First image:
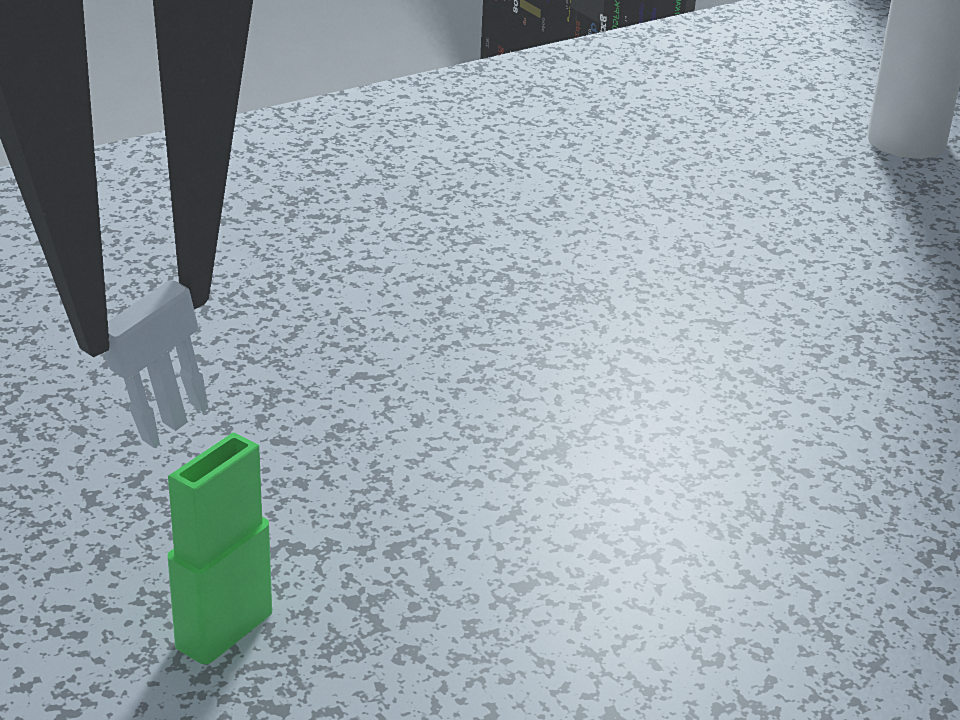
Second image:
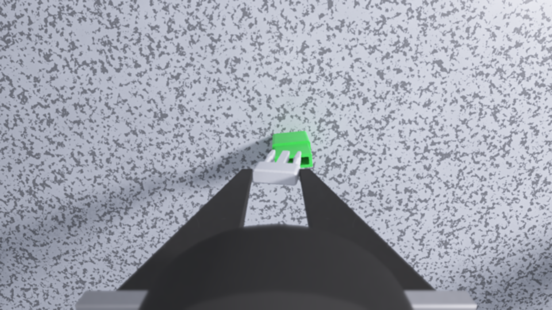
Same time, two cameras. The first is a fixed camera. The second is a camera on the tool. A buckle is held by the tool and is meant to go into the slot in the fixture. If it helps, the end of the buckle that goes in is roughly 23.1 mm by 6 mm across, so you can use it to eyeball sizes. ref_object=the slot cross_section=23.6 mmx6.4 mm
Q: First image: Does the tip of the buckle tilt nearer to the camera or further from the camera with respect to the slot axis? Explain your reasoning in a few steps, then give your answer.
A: Tip at (175, 423)
30 mm back along its center line: (154, 347)
If it were straight, that would be at (168, 336)
The difference has a component of 7.9 px nearer to the camera
At about 1.94 px/mm, that's 7.9 / 1.94 = 4.1 mm
Its back end leans asin(4.1 / 30) = 8° that way, so its tip points further from the camera
=> Further
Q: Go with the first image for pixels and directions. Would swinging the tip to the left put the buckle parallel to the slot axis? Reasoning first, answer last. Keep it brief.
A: Tip at (175, 423)
30 mm back along its center line: (154, 347)
If it were straight, that would be at (168, 336)
The difference has a component of 14.9 px to the left
At about 3.66 px/mm, that's 14.9 / 3.66 = 4.1 mm
Its back end leans asin(4.1 / 30) = 8° that way, so its tip points to the right
=> Yes
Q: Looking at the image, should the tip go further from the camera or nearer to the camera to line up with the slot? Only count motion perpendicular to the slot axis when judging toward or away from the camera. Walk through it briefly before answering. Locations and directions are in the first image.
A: The first image: tip at (175, 423), slot at (214, 459)
The second image: tip at (286, 154), slot at (293, 162)
Let g be the gap along the axis, d the offset away from the first image's camera, and s the offset to the right in the first image
s ≈ -10.4 mm
In the first image it looks 11.2 mm out along the axis: 0.8 g + 0.6 d + 0.01 s = 11.2
In the second image it looks -6.1 mm out along the axis: 0.32 g - 0.64 d + 0.7 s = -6.1
Solving: g = 11.3 mm, d = 3.8 mm
=> Nearer
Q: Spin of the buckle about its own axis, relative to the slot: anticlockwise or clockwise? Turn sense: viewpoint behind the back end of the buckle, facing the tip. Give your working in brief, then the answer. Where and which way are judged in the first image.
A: Across its tip, its midline runs from (147, 443) to (202, 403)
Matched to the slot, that would run from (150, 445) to (199, 402)
So it's rolled about 6° clockwise
=> Clockwise
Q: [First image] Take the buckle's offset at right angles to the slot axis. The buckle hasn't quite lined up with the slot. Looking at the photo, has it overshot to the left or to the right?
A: It has overshot to the left.
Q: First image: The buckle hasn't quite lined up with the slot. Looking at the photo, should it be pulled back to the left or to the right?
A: It should be pulled back to the right.
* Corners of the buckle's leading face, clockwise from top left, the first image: (141, 439), (195, 399), (209, 408), (154, 448)
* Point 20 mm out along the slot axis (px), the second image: (295, 171)
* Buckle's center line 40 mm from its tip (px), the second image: (275, 175)
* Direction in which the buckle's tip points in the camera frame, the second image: [0.19, -0.31, 0.93]
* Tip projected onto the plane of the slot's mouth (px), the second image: (285, 150)
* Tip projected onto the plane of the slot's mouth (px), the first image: (177, 454)
